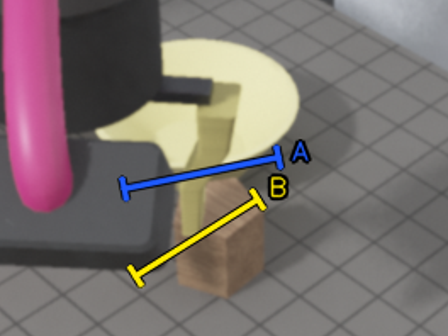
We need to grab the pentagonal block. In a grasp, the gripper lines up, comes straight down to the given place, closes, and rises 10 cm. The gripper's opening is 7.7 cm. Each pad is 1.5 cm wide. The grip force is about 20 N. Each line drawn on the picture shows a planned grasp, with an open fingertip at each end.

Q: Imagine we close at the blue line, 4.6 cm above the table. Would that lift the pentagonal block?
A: No.
